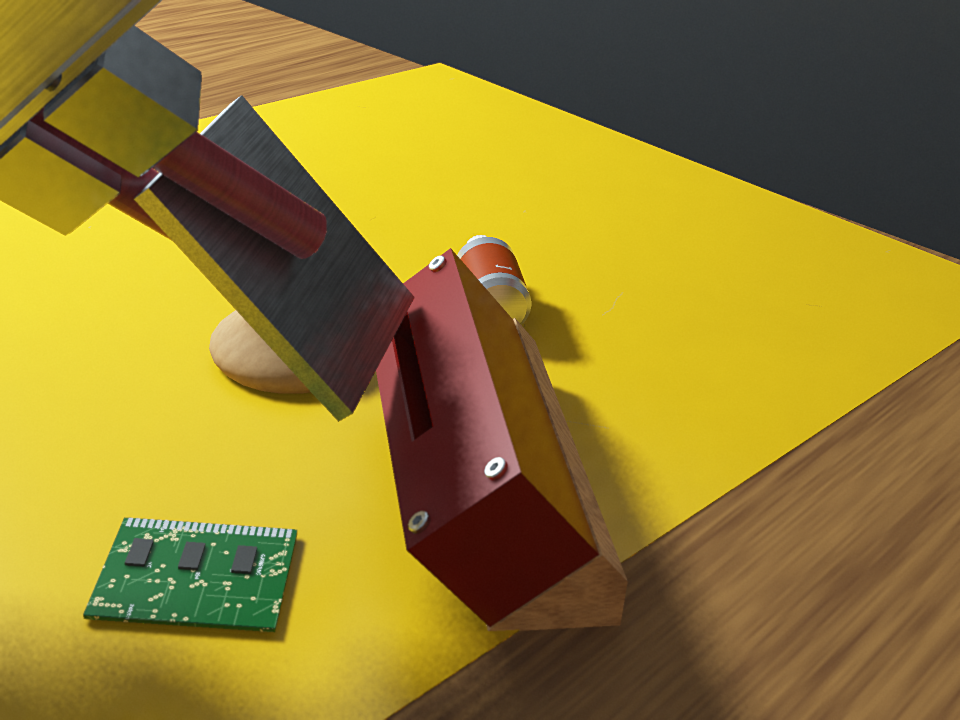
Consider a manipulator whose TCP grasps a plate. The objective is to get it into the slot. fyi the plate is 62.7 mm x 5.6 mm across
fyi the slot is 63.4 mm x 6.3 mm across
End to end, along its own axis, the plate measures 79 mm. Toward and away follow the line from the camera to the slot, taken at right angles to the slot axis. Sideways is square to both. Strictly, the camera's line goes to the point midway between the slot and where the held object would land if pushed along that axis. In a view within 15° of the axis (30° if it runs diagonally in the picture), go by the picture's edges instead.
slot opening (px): [409, 371]
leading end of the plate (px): [379, 355]
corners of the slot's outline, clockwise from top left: [390, 324], [406, 312], [431, 426], [413, 439]
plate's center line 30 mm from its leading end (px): [311, 278]
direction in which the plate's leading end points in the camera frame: [0.62, 0.72, 0.31]
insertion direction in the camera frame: [0.59, 0.64, 0.50]
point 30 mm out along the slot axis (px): [343, 303]
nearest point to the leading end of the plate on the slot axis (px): [391, 352]
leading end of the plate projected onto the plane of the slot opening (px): [397, 374]
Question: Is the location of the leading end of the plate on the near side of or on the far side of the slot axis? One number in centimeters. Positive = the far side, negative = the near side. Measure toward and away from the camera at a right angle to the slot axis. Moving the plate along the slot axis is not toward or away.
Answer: 0.38
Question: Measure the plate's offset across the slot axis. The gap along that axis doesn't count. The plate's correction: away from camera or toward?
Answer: Toward the camera.
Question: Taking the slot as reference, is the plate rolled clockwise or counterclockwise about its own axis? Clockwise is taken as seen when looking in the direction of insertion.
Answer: clockwise
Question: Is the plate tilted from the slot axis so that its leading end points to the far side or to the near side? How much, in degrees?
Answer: near side, 12°
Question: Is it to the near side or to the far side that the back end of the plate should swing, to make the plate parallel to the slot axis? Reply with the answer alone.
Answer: near side
